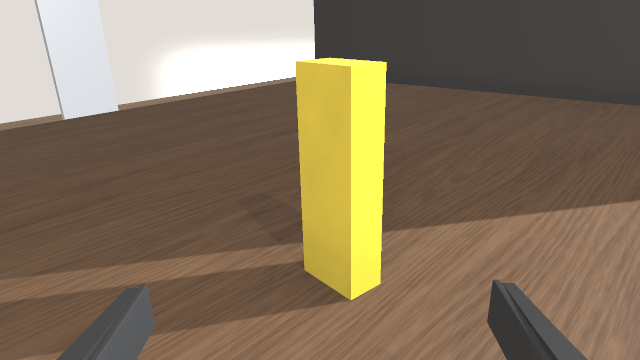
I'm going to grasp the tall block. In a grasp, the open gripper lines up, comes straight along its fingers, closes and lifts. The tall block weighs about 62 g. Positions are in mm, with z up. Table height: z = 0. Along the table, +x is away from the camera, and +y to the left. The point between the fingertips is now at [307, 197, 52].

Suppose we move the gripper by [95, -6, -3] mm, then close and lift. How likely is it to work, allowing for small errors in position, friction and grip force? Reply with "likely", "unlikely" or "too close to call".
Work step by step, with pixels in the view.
Open fingertips: [238, 183] and [426, 179]
Their height above the table: 49 mm
Way in: clear.
The fingers overlap it by 23 mm from their tips.
Width at the pads: 32 mm
Once gripped, the pads press on it head-on.
Weight: about 62 g
Center of mass: [340, 179]
The pads can hold that.
Answer: likely
